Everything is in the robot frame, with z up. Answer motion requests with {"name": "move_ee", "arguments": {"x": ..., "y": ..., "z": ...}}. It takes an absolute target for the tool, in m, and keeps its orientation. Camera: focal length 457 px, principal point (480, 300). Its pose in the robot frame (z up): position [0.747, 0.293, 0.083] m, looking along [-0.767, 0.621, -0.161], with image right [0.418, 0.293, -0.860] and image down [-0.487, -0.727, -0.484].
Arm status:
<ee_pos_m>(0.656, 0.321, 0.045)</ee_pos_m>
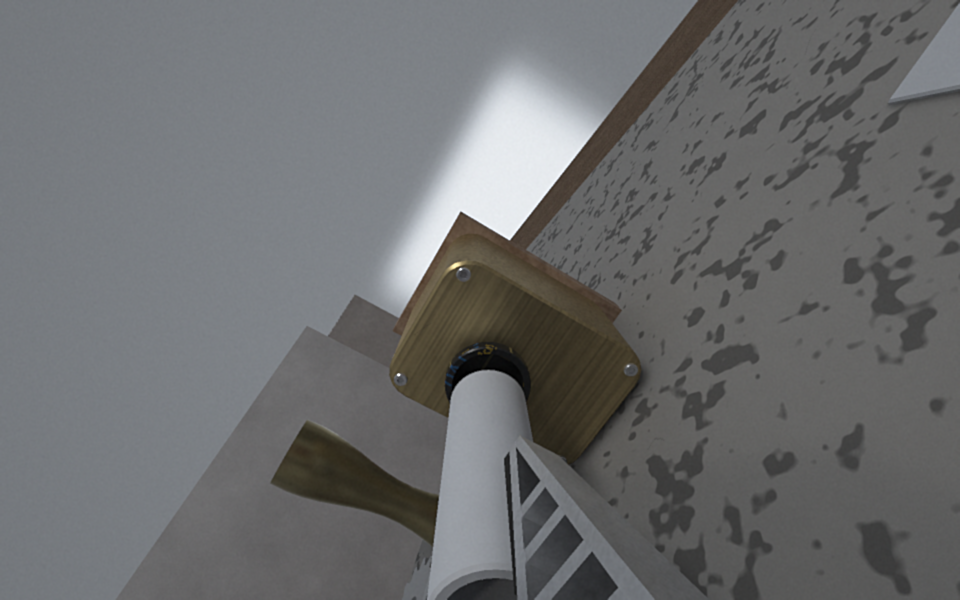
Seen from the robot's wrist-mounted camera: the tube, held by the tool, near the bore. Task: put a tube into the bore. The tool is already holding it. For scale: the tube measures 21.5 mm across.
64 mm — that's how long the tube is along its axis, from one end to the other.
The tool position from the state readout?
(0.656, 0.321, 0.045)
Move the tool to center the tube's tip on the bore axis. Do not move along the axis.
{"name": "move_ee", "arguments": {"x": 0.656, "y": 0.321, "z": 0.045}}
